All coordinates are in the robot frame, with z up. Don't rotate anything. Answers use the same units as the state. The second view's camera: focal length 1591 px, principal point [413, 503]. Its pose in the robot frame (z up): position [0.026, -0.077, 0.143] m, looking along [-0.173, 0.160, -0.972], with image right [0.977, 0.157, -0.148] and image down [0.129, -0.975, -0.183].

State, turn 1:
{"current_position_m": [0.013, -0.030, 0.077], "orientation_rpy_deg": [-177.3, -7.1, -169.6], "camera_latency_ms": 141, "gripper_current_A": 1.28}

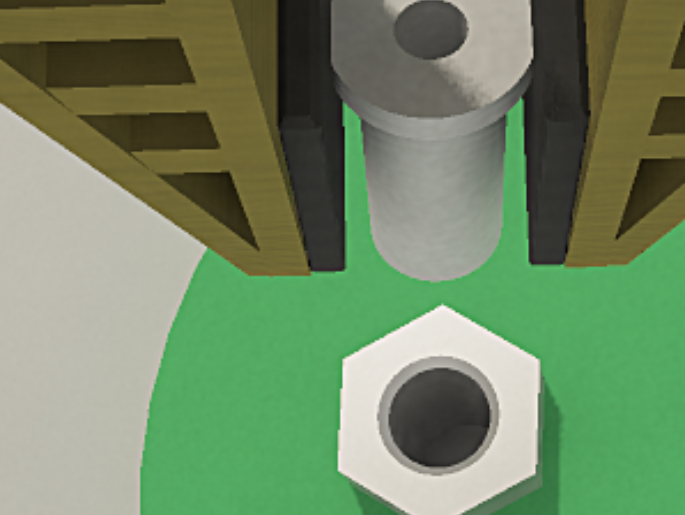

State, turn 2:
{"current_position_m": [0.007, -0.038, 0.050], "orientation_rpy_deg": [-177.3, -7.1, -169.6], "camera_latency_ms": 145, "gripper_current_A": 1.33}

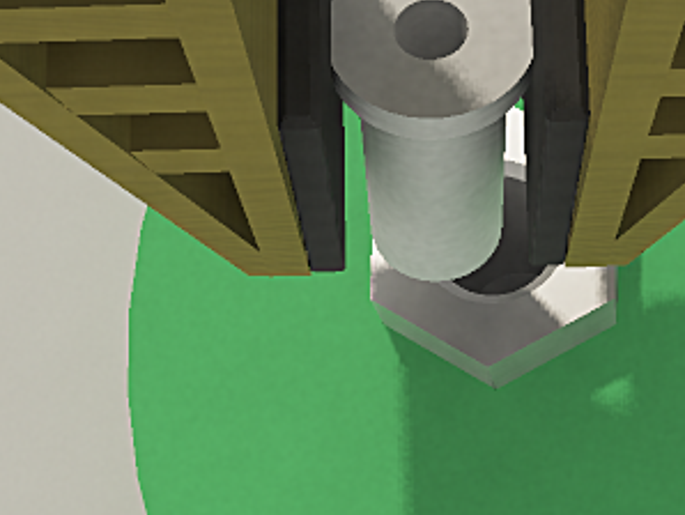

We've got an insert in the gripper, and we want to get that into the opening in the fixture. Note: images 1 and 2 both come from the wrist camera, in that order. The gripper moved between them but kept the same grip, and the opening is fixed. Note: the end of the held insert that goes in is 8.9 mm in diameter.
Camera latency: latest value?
145 ms

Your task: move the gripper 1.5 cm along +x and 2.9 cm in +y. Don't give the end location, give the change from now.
[0.015, 0.029, 0.000]

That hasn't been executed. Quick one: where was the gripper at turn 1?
[0.013, -0.030, 0.077]

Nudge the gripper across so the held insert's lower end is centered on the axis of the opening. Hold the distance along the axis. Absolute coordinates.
[0.010, -0.035, 0.050]
